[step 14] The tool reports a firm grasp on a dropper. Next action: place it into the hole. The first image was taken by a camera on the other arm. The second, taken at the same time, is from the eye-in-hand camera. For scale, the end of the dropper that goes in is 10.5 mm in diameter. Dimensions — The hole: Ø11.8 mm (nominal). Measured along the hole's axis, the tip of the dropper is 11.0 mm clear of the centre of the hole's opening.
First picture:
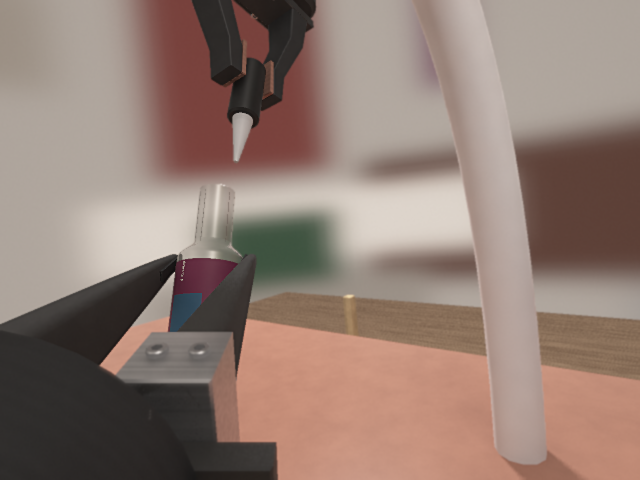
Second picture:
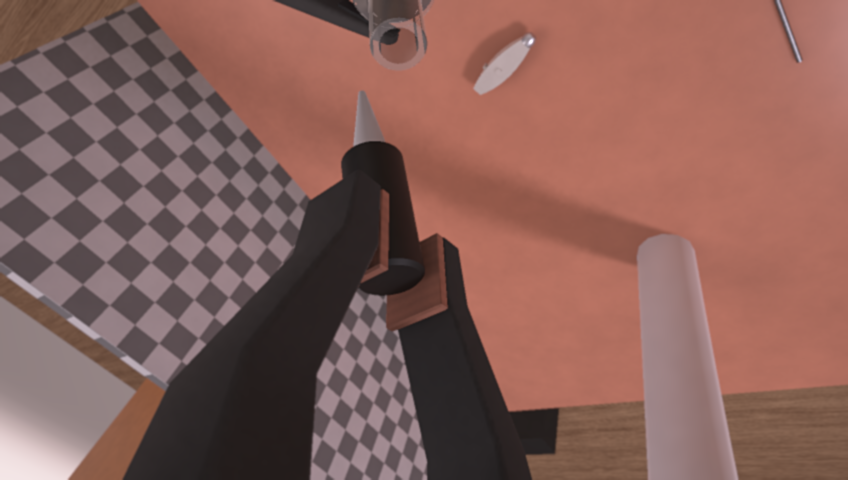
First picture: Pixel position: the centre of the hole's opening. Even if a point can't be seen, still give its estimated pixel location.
(217, 191)
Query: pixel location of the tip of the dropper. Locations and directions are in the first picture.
(235, 161)
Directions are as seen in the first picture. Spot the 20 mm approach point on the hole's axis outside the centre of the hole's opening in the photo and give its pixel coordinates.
(221, 155)
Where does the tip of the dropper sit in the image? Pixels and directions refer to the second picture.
(361, 93)
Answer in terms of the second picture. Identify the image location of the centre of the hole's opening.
(398, 46)
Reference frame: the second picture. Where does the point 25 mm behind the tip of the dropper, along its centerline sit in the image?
(371, 157)
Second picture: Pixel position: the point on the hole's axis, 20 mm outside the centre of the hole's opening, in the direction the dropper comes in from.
(402, 88)
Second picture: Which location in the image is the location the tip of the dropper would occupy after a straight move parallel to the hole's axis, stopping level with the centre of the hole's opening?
(361, 70)
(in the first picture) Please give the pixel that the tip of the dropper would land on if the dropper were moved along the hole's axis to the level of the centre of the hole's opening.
(234, 182)
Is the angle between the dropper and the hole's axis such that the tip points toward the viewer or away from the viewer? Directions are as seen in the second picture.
Toward
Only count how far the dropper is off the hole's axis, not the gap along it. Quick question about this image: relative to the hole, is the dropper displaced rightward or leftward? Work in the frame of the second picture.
It's displaced leftward.
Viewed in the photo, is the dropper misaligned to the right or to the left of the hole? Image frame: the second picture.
Left
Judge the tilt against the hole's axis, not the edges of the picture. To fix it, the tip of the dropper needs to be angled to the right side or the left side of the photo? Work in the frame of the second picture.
It needs to be angled to the right side.
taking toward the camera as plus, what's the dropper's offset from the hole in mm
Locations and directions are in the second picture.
-8 mm
